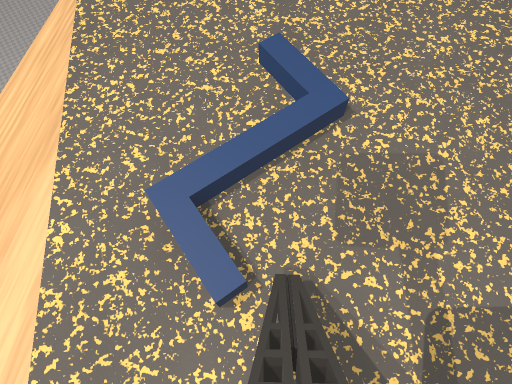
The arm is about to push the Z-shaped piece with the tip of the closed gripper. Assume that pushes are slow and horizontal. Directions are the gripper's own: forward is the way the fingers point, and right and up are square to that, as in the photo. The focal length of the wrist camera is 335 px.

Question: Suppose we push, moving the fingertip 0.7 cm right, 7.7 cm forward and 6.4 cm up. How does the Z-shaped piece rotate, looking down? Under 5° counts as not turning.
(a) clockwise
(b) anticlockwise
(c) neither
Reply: b
